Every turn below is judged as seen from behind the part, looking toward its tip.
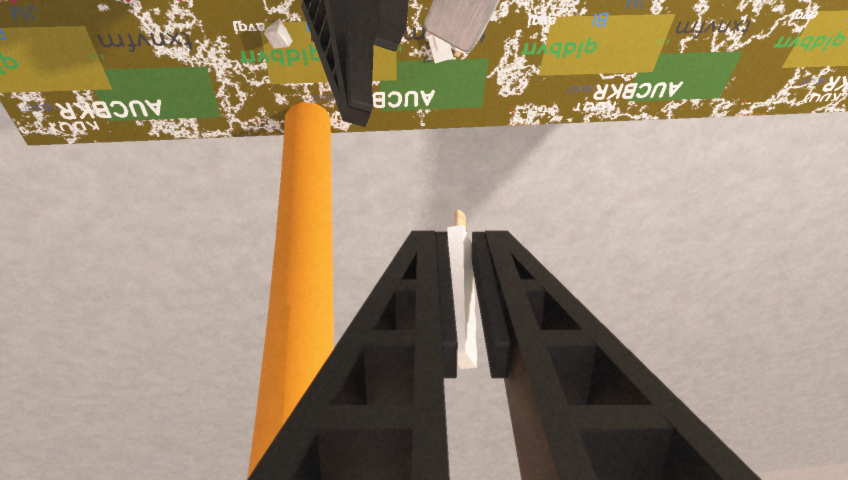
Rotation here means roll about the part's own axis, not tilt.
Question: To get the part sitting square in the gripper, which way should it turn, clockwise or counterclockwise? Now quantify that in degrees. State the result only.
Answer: Clockwise, 18°
